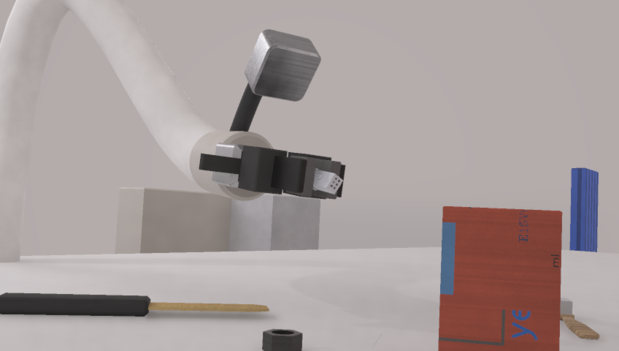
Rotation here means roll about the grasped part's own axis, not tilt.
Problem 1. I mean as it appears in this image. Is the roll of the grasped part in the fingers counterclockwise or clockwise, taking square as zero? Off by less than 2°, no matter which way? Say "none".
clockwise
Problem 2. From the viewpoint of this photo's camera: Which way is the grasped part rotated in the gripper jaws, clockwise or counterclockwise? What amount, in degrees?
clockwise, 27°
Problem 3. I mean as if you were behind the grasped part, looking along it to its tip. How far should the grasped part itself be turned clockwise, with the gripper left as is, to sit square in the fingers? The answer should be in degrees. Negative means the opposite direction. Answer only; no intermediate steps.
27
